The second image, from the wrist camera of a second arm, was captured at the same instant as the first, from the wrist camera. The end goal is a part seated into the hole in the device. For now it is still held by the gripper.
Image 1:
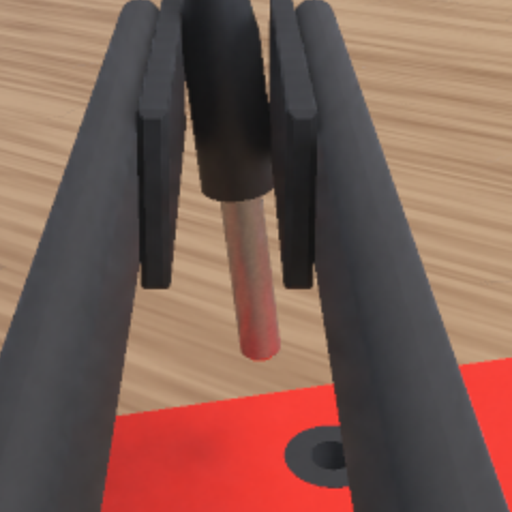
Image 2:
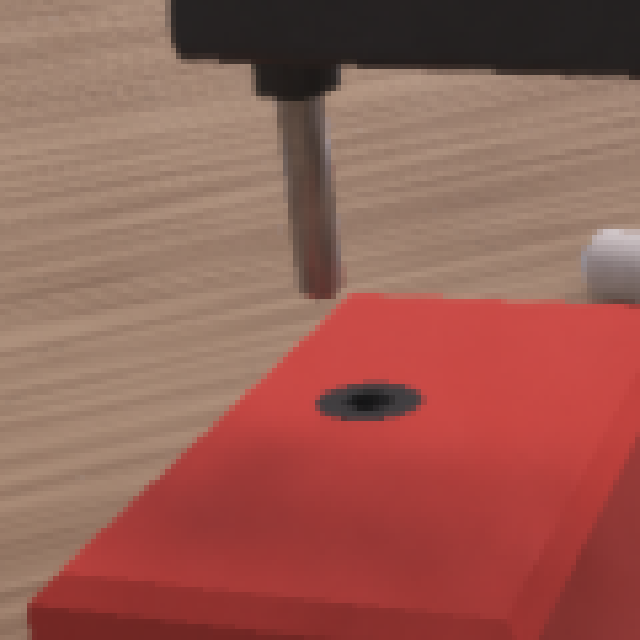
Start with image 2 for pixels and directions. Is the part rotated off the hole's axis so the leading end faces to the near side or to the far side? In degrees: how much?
far side, 5 degrees
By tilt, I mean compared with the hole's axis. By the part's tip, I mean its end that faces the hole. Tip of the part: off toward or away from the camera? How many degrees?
Away, 5°
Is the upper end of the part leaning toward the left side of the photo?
Yes
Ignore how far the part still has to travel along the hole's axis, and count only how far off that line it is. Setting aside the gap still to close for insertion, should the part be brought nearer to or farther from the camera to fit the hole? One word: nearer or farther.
farther
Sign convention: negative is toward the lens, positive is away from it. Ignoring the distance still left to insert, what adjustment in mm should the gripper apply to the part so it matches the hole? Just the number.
5.9
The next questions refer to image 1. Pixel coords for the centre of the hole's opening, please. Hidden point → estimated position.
(332, 455)
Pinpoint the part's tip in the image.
(261, 352)
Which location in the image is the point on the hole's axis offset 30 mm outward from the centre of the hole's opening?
(330, 181)
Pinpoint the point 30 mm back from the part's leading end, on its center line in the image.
(223, 63)
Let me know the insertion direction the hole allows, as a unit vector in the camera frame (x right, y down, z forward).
[0.03, 0.96, 0.28]
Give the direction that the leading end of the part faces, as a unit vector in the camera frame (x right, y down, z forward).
[0.12, 0.95, 0.29]
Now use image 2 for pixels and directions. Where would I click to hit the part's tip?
(321, 293)
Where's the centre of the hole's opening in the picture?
(369, 401)
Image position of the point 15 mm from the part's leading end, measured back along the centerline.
(302, 122)
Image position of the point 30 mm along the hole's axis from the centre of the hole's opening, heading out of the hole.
(349, 67)
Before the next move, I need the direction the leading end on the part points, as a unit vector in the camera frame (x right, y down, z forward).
[0.11, 0.94, 0.33]
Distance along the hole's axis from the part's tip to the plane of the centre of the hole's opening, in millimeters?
12.0 mm
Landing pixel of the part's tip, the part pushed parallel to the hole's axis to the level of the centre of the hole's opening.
(330, 428)
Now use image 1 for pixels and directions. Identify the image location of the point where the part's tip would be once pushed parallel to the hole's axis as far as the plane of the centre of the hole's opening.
(264, 457)
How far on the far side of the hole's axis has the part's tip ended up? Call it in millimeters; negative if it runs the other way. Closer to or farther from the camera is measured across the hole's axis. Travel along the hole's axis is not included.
-0.4
